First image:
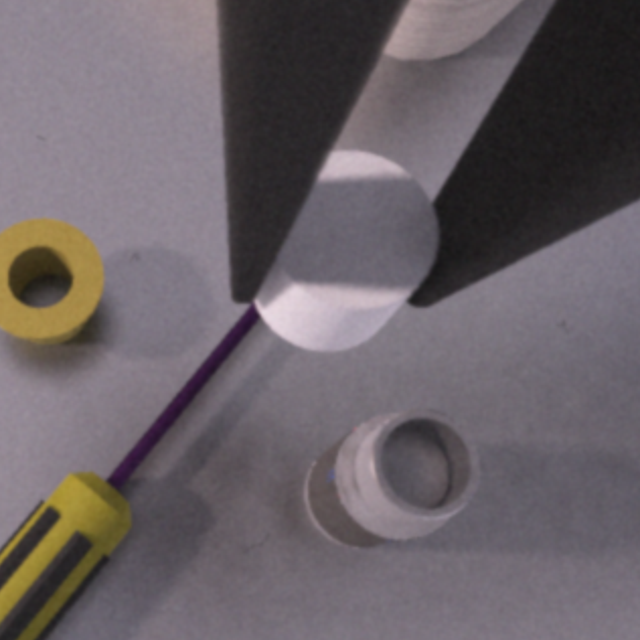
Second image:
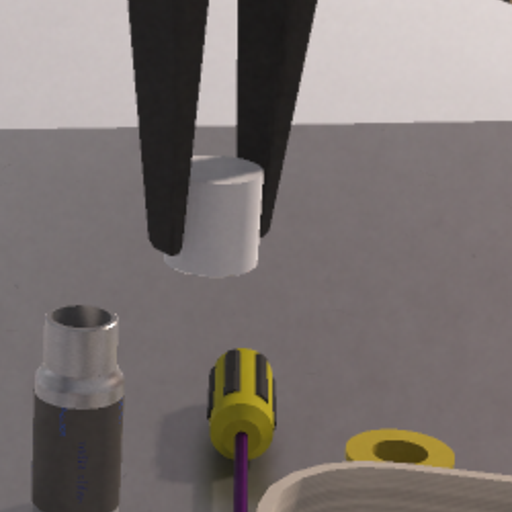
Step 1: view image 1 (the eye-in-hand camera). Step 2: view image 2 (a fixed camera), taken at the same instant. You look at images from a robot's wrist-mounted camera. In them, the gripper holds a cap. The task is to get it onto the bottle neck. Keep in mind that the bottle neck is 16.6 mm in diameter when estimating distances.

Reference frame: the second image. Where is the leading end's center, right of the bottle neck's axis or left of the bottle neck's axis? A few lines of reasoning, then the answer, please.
Leading end at (210, 261), bottle neck at (81, 316)
Gap along the axis ≈ 17.4 mm
Pushed straight on, it lands at (205, 335)
Its miss has a component of 125.1 px right
Scale that way ≈ 4.5 px/mm
Offset = 125.1 / 4.5 = 27.8 mm
=> Right

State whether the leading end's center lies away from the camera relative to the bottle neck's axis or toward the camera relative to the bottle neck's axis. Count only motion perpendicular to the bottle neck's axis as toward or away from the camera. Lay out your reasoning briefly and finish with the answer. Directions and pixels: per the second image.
The second image: leading end at (210, 261), bottle neck at (81, 316)
The first image: leading end at (322, 281), bottle neck at (425, 462)
Let g be the gap along the axis, d the offset away from the second image's camera, and s the offset to the right in the second image
s ≈ 27.8 mm
In the second image it looks 13.0 mm out along the axis: 0.93 g + 0.37 d - 0.01 s = 13.0
In the first image it looks -1.3 mm out along the axis: 0.31 g - 0.83 d - 0.46 s = -1.3
Solving: g = 17.2 mm, d = -7.4 mm
=> Toward
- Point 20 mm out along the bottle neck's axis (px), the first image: (469, 443)
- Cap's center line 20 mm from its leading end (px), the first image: (352, 230)
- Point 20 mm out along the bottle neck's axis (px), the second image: (84, 233)
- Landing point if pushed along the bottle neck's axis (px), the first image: (302, 316)
